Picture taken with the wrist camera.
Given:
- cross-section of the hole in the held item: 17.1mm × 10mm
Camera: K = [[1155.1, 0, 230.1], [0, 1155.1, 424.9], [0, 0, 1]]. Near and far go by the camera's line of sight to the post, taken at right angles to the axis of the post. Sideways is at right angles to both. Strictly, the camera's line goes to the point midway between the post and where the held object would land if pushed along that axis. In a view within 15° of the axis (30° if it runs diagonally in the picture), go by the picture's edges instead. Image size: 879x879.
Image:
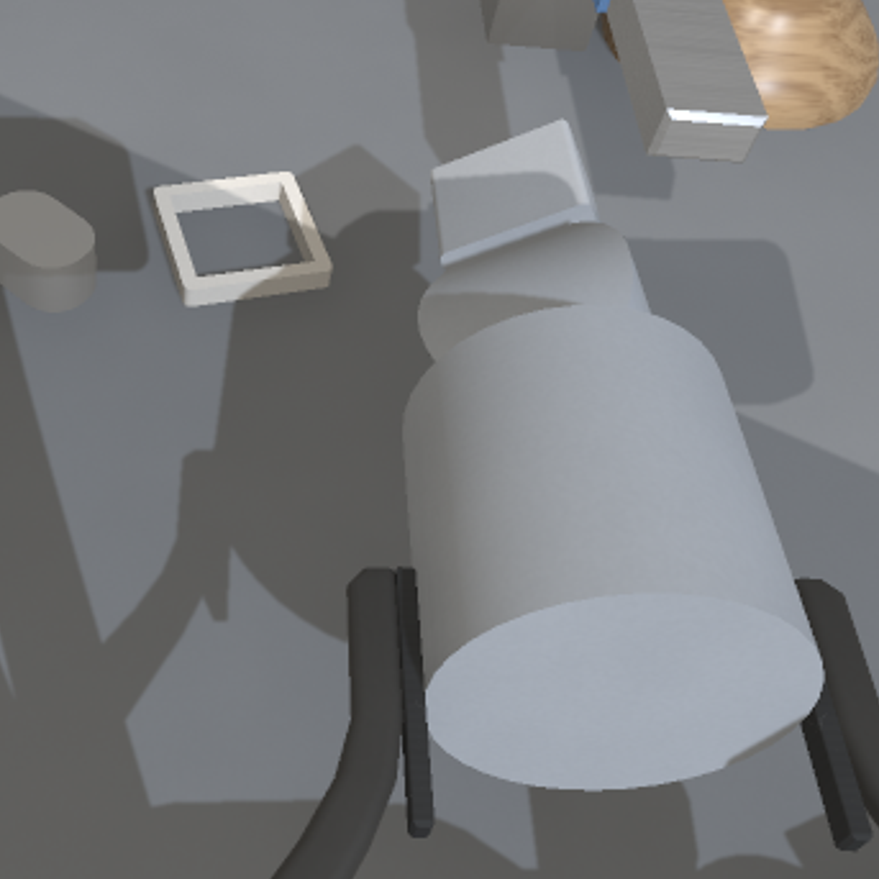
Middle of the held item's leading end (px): (510, 180)
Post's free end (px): (707, 140)
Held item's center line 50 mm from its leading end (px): (554, 398)
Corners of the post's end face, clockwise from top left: (672, 119), (760, 126), (742, 161), (656, 154)
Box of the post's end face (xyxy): [656, 119, 760, 161]
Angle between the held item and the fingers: 5°
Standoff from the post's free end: 2 mm
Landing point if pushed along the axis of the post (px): (509, 174)

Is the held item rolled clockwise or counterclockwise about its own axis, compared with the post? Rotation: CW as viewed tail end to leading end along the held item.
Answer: Counterclockwise

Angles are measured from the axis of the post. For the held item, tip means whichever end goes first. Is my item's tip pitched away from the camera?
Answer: Yes.

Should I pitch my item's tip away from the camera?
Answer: No.

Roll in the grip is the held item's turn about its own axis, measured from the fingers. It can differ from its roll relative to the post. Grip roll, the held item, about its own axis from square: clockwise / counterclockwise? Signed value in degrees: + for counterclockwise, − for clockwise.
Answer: +27

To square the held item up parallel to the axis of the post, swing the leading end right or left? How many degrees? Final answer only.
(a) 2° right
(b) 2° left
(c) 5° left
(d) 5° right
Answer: a

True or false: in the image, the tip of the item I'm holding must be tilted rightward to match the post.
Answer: True
